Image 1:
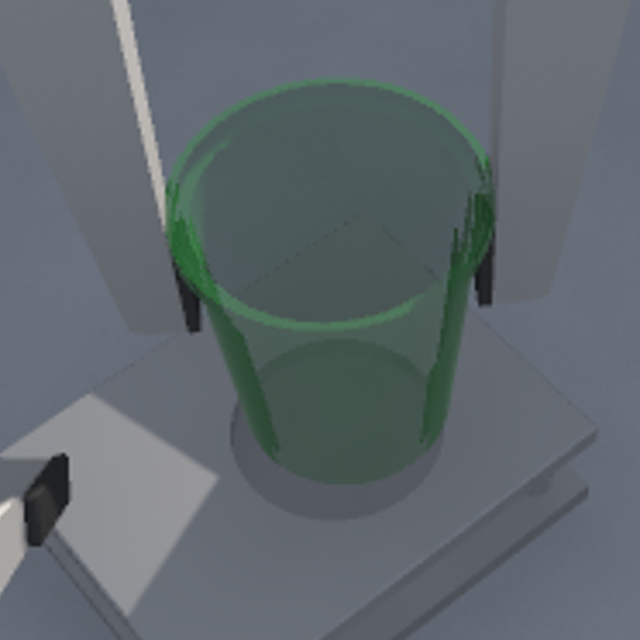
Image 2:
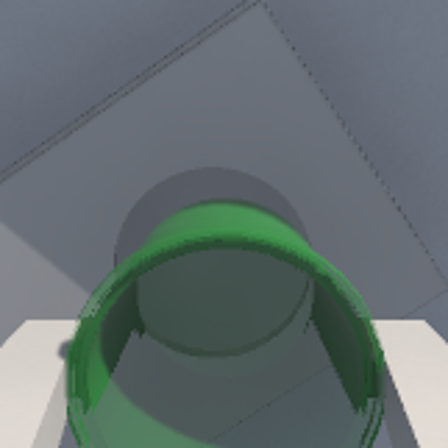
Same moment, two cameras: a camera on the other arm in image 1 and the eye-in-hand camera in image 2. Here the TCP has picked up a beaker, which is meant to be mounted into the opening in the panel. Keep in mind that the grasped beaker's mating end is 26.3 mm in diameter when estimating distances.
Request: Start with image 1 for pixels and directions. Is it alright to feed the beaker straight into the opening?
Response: Not yet. Move the beaker 1.7 mm left and 1.4 mm away from the camera. Then guide it straight in.

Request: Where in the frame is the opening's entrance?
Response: [336, 426]

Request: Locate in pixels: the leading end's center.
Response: [347, 395]

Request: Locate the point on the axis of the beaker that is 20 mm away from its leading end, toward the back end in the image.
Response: [338, 300]

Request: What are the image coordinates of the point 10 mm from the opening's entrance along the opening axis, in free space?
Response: [332, 383]

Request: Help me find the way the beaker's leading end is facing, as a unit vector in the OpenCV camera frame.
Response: [0.01, 0.51, 0.86]

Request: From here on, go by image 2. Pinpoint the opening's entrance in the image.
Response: [213, 264]

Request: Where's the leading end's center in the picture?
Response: [225, 291]

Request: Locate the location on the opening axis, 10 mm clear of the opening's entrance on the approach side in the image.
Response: [212, 283]

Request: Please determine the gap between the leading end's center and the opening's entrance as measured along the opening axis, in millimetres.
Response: 9.1

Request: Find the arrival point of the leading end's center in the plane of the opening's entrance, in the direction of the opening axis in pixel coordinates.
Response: [225, 273]

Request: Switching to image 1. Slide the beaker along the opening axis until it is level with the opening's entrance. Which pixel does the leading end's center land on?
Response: [350, 433]
